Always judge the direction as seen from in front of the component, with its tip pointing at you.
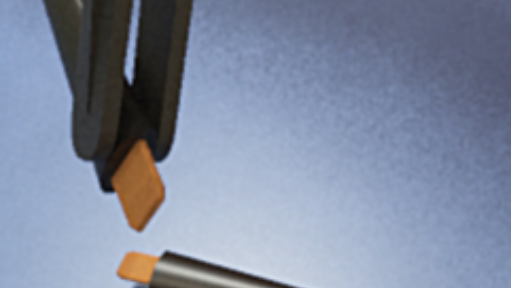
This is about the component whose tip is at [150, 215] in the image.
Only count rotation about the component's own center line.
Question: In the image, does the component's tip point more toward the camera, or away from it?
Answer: toward
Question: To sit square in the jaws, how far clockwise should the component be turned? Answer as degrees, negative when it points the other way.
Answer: -13
